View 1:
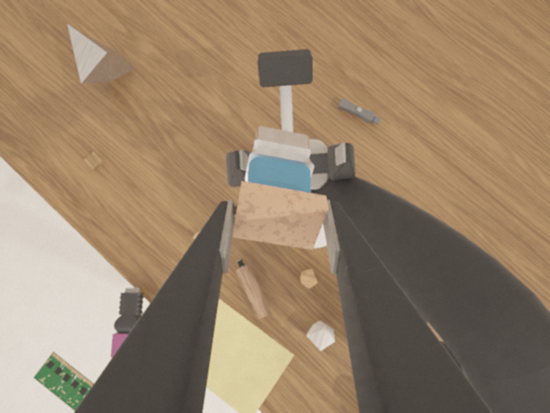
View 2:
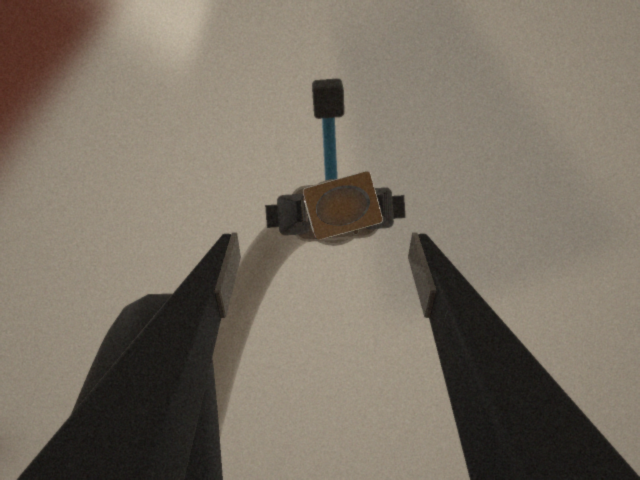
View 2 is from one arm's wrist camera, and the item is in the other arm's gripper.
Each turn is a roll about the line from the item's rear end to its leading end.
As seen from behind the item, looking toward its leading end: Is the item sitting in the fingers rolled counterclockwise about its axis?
no
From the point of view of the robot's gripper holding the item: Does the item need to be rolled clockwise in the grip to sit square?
no
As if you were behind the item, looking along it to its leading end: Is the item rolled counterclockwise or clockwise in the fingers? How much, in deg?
11° clockwise
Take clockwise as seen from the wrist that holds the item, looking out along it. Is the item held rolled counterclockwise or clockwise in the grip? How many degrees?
11° clockwise
